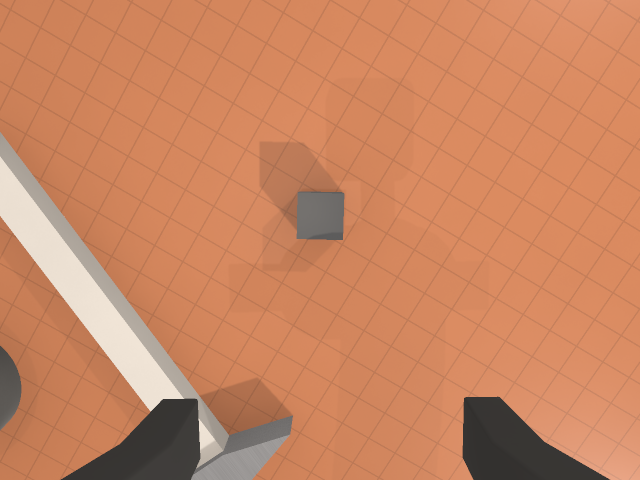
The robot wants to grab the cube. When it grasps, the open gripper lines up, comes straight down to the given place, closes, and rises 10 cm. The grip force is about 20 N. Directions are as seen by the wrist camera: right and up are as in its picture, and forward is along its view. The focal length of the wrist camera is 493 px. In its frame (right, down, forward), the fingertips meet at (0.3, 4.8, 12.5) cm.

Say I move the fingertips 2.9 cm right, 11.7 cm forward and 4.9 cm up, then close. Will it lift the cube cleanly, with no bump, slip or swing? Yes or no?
No

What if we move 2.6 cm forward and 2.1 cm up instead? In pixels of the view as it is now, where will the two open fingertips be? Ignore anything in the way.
(220, 329) and (438, 327)

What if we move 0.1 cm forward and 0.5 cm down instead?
(199, 446) and (462, 445)

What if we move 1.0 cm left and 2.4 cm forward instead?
(185, 399) and (406, 398)
